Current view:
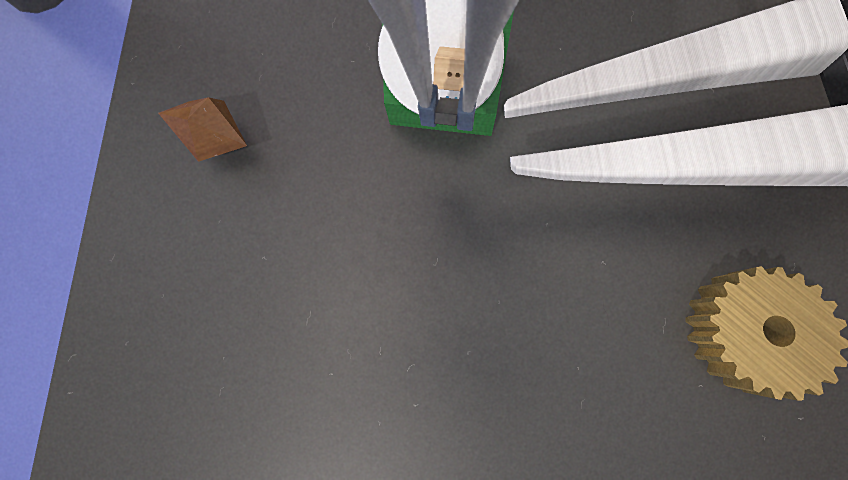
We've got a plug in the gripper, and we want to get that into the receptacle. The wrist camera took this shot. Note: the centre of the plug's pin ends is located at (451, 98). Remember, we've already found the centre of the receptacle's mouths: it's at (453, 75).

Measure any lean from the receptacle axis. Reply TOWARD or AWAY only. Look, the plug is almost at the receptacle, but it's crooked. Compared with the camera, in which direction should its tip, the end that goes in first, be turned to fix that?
TOWARD

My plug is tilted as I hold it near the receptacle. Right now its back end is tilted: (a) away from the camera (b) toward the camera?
b
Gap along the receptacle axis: 14.4 mm

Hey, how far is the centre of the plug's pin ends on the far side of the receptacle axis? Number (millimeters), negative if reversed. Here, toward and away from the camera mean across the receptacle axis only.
3.6

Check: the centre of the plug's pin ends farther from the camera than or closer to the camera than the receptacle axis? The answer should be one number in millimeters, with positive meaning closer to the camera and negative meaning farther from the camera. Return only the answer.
-3.6

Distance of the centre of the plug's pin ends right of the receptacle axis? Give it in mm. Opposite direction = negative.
1.6

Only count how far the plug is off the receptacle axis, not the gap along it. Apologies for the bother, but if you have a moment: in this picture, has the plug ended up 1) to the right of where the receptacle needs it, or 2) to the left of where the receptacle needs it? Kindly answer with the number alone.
1
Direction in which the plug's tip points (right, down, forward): [0.15, -0.61, 0.77]
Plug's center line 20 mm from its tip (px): (446, 116)
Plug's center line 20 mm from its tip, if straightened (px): (445, 120)
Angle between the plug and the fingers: 45°
